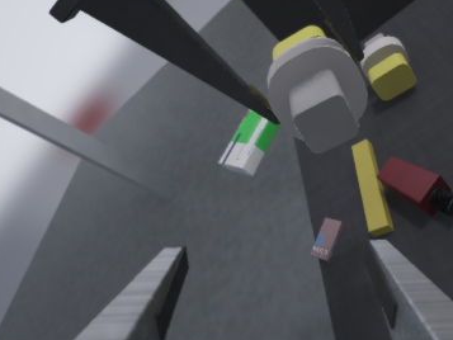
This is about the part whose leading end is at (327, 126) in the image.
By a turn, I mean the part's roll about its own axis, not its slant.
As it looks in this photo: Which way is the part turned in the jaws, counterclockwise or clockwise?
Clockwise
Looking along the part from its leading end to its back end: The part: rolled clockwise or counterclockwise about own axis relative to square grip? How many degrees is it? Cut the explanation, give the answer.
Clockwise, 11.0°
